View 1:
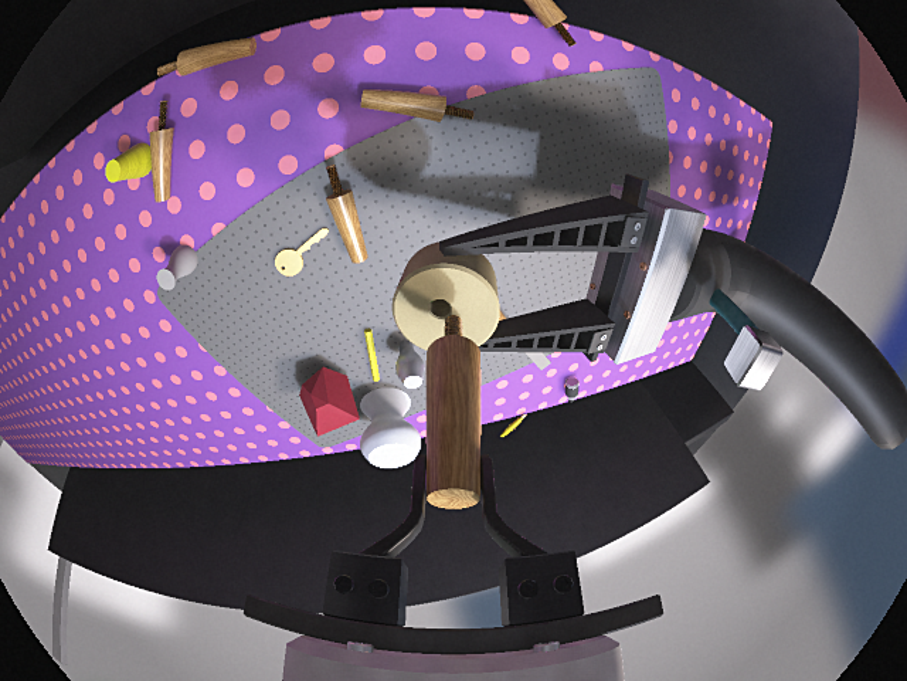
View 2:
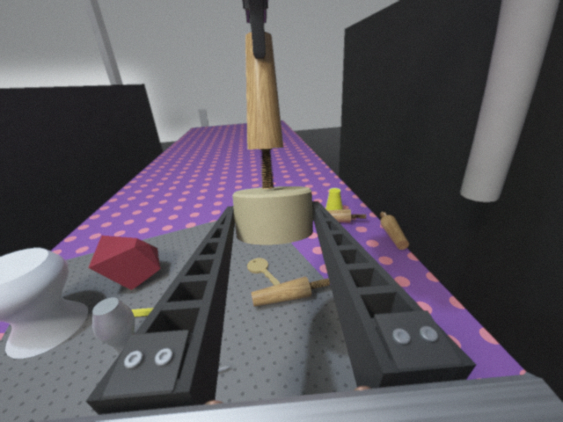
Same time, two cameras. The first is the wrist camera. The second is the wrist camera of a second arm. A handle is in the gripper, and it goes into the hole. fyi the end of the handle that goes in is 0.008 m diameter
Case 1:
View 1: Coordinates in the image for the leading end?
[453, 321]
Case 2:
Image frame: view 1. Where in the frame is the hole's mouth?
[440, 309]
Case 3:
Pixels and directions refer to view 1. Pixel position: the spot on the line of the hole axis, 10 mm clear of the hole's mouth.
[437, 321]
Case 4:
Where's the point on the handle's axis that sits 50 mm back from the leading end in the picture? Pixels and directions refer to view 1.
[453, 409]
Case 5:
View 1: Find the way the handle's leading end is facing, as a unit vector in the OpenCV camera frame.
[0.00, -0.62, 0.78]
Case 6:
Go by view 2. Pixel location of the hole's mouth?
[276, 189]
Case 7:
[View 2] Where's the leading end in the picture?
[268, 188]
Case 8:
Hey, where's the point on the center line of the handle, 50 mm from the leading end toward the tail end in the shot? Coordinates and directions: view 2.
[262, 100]
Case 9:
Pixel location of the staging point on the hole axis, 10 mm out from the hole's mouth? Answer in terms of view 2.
[276, 173]
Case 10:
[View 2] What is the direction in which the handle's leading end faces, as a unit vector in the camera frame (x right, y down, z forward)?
[0.05, 0.97, 0.23]
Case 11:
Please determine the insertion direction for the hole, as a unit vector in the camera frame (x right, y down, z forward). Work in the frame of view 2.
[0.05, 0.98, 0.17]
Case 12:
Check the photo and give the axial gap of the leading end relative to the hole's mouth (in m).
0.0016 m
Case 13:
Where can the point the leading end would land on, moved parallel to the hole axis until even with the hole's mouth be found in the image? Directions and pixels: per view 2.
[268, 190]
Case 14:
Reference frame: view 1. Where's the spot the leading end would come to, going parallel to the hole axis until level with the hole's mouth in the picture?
[453, 319]
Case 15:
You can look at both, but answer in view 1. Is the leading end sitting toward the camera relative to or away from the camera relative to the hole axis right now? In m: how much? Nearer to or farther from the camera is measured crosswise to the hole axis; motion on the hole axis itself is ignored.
Away, 0.0048 m
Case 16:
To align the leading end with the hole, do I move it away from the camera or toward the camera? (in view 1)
Toward
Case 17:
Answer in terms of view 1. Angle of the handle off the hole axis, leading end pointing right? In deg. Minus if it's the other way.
-3
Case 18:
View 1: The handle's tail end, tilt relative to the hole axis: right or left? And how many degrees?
Right, 3°
